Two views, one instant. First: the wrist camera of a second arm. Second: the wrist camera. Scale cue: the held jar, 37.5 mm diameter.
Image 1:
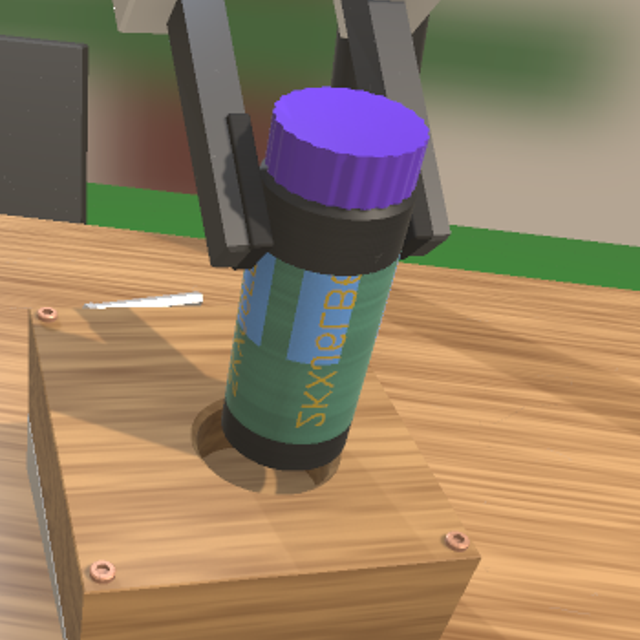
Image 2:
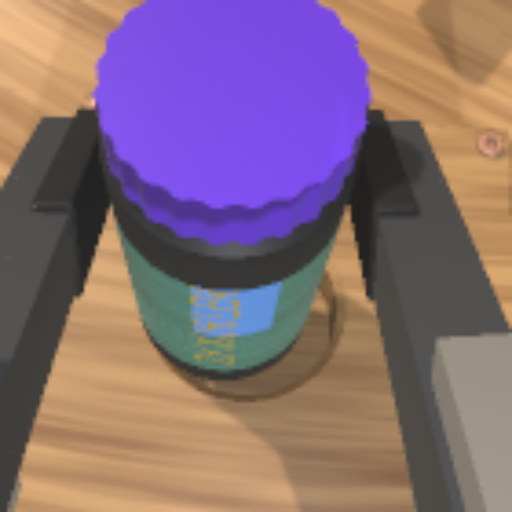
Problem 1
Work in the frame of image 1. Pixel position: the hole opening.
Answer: (266, 442)
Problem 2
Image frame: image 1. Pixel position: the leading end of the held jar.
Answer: (282, 432)
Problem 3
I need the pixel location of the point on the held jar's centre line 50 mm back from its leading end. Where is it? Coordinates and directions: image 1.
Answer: (314, 286)
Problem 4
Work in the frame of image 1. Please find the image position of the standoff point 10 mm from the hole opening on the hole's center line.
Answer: (272, 415)
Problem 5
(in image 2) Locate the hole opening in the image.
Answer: (245, 304)
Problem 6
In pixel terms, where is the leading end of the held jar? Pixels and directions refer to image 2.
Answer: (223, 301)
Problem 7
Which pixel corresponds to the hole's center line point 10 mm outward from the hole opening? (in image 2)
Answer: (245, 291)
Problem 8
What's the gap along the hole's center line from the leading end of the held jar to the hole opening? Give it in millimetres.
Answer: 3 mm
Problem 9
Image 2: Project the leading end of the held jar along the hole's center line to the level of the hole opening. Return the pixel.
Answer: (223, 305)
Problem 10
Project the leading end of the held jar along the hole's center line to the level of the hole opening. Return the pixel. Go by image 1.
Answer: (281, 439)
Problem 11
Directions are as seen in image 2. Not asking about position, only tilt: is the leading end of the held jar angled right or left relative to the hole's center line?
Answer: Left
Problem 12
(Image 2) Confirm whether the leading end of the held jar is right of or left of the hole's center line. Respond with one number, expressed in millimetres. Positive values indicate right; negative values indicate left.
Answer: -5
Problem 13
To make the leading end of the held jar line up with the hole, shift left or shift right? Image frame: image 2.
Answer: Right
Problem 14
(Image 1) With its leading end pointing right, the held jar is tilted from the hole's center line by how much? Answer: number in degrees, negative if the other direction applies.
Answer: 1.5
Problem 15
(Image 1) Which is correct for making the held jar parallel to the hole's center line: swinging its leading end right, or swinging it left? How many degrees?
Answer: Left, 1.5 degrees
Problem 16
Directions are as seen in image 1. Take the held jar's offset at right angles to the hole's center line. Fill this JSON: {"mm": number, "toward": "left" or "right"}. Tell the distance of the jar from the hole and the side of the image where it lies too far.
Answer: {"mm": 4, "toward": "right"}
